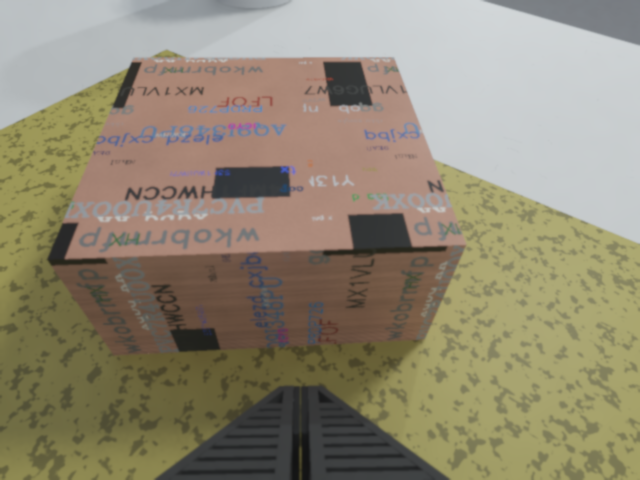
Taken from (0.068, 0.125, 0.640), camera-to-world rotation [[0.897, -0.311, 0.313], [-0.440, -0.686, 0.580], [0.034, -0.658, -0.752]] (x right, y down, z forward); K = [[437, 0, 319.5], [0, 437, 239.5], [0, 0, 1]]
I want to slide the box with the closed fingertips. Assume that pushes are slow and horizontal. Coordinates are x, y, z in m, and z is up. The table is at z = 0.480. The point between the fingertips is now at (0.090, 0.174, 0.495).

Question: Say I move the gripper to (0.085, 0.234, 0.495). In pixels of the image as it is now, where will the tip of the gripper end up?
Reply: (226, 277)

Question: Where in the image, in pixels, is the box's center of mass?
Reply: (269, 189)

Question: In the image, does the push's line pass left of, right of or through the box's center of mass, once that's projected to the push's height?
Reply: Left of it

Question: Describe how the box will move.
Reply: It slides, and turns clockwise by about 10° (seen from above).
